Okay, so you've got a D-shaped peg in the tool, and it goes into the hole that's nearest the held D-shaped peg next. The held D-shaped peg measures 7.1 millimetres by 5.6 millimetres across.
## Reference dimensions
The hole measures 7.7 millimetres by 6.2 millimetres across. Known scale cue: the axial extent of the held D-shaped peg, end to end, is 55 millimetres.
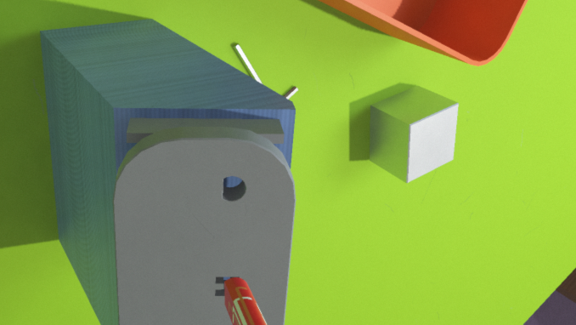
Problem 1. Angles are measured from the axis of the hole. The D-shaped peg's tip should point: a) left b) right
b
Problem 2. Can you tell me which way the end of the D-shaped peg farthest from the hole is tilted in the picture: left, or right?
Right
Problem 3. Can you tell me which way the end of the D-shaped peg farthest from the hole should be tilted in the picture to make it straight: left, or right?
Left
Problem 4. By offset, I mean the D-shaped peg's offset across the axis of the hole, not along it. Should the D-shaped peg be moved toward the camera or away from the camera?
toward the camera
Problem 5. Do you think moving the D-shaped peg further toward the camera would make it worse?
No
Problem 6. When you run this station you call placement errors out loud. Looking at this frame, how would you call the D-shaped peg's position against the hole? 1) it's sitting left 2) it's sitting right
1
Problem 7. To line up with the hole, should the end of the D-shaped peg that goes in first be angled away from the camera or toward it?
toward
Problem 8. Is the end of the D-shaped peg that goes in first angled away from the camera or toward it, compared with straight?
away
